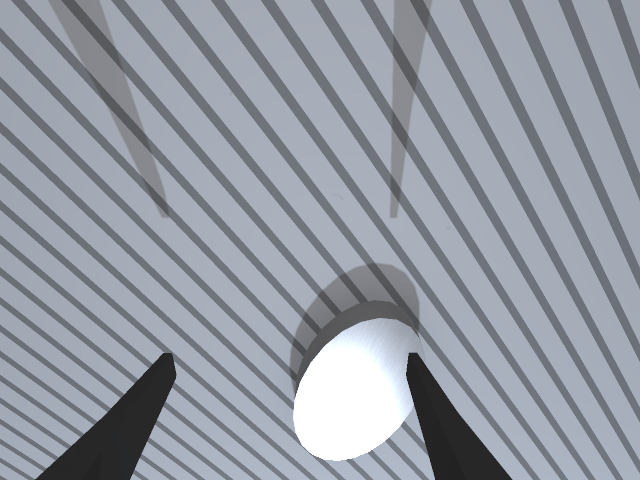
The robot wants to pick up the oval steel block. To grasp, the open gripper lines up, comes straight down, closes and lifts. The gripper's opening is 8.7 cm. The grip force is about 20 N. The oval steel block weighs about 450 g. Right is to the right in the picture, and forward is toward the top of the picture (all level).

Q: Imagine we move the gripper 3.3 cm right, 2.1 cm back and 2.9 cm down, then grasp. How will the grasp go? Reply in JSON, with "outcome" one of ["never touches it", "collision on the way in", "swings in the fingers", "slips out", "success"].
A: {"outcome": "success"}

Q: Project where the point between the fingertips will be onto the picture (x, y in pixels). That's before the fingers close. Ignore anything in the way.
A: (366, 354)

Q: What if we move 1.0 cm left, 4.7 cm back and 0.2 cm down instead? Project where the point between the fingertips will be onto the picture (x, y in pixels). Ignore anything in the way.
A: (270, 445)

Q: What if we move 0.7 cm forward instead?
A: (290, 348)

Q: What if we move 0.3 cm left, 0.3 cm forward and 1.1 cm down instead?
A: (284, 337)
